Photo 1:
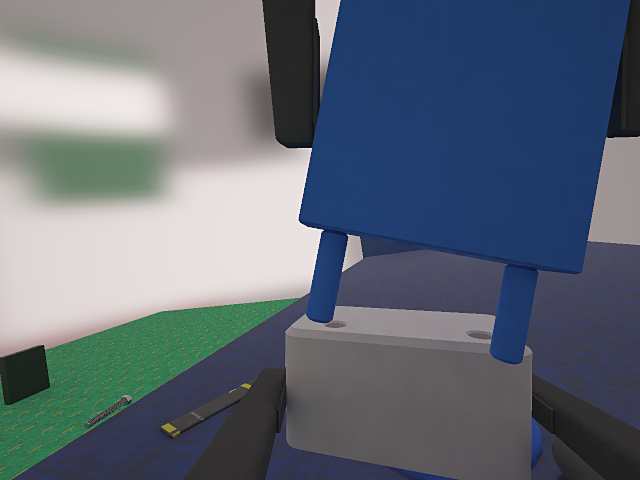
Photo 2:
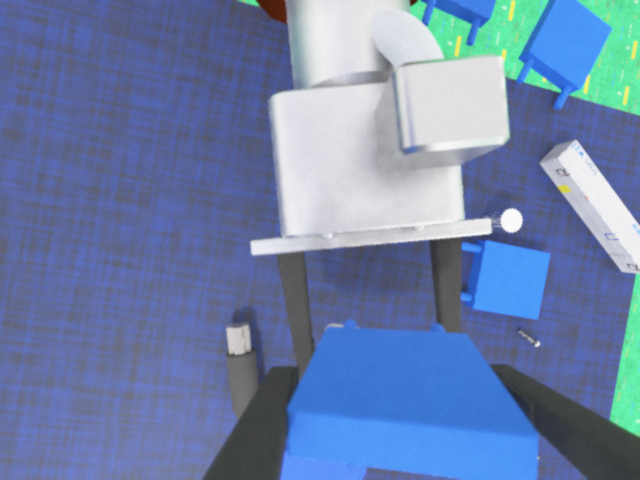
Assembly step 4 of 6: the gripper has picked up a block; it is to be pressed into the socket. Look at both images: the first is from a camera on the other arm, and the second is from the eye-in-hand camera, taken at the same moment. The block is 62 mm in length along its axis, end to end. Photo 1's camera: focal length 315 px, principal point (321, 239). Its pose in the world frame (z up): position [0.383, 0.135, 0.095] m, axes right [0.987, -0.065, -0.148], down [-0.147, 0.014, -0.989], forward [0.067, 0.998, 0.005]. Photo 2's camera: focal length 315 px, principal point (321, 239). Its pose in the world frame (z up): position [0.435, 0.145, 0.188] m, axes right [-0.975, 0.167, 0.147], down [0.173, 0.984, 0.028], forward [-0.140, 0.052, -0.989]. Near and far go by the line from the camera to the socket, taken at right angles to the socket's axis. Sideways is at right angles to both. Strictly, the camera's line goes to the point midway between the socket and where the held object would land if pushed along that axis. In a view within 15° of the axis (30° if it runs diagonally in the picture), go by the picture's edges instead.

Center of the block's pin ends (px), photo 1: (409, 339)
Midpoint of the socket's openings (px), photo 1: (403, 329)
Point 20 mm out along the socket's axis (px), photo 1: (403, 239)
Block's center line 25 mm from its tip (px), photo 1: (436, 194)
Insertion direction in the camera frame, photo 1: [0.01, 1.00, 0.03]
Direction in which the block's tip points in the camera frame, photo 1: [-0.19, 0.98, -0.02]
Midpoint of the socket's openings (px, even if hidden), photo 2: (385, 368)
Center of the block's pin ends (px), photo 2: (392, 327)
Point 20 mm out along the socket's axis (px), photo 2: (398, 395)
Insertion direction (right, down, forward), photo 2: [0.00, -0.01, 1.00]
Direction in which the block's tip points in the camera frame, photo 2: [0.19, -0.07, 0.98]
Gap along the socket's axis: 0.0035 m
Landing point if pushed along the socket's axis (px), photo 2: (390, 324)
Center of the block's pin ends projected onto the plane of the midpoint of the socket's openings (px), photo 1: (409, 360)
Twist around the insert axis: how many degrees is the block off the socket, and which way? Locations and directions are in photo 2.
10°, counterclockwise
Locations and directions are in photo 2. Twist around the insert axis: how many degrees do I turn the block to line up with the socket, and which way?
10°, clockwise
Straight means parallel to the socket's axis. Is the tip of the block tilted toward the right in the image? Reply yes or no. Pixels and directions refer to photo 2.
yes
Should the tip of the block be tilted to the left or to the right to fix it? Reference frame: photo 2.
The tip should be tilted to the left.
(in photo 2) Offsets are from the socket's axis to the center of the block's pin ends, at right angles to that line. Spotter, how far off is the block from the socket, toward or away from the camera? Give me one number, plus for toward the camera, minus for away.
+13.6 mm
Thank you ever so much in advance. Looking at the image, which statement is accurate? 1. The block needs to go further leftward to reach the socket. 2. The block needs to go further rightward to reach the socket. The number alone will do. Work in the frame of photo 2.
1
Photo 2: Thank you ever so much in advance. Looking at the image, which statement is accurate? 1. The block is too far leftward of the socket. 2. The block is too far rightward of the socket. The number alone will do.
2
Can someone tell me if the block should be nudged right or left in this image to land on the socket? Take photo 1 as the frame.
It should be nudged left.
